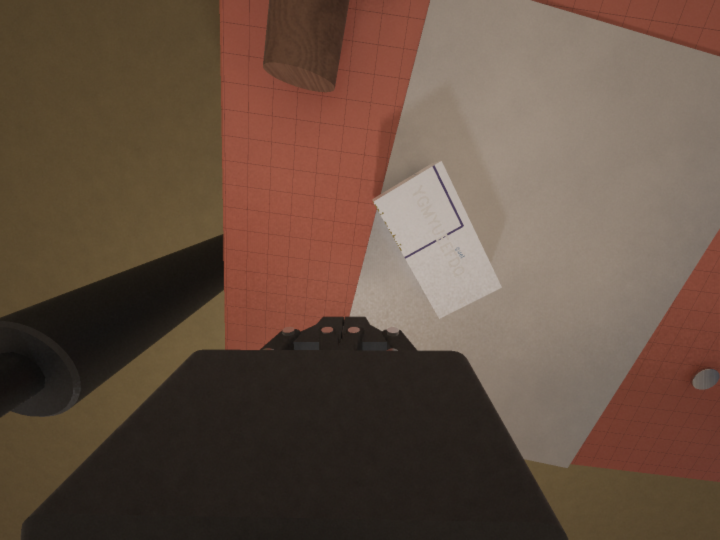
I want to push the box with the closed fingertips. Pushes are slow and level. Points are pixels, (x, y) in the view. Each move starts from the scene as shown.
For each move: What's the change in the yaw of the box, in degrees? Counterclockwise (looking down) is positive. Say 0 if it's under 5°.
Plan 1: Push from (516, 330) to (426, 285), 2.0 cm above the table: -30
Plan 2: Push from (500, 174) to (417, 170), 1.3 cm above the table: 27
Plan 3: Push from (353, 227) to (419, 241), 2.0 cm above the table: -23
